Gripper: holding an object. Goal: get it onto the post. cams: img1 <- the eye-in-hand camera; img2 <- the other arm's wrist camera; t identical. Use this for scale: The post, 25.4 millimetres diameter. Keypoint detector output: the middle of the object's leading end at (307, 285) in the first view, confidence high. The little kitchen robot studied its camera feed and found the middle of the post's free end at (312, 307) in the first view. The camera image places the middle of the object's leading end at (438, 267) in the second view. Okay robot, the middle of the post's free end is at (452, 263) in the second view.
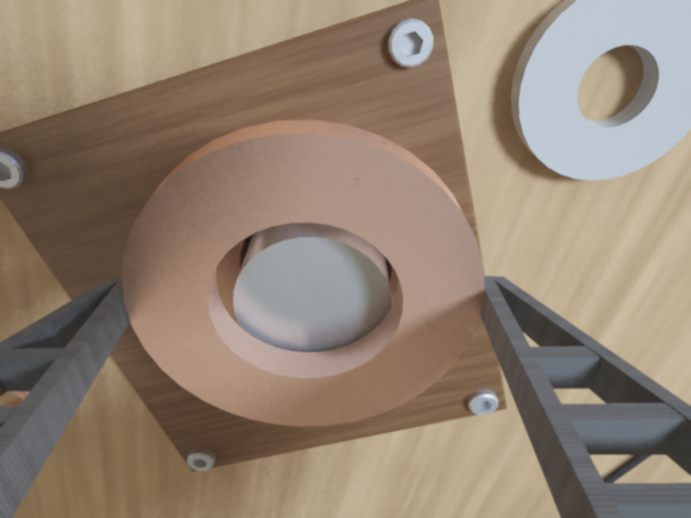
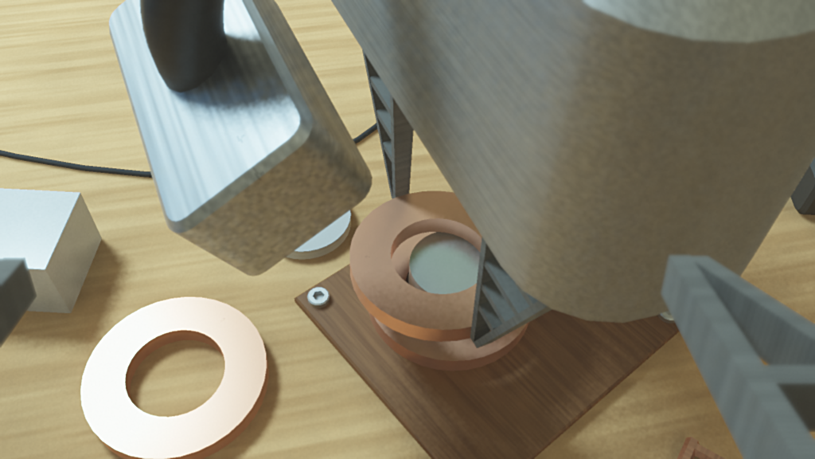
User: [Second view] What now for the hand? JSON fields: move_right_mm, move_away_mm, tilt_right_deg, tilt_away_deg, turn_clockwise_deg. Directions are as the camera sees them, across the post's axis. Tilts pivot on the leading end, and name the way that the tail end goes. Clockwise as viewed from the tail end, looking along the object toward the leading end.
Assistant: {"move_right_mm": 4.1, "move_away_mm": 2.9, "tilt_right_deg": -1, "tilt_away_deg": -2, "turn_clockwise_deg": 0}
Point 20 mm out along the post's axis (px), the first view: (304, 401)
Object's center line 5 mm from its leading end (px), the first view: (306, 304)
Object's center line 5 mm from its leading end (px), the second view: (439, 256)
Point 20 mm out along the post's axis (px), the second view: (457, 218)
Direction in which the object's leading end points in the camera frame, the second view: [-0.04, 0.67, 0.74]
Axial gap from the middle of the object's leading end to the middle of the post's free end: 1.2 mm
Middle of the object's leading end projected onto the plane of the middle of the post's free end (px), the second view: (438, 270)
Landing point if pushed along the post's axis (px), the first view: (308, 280)
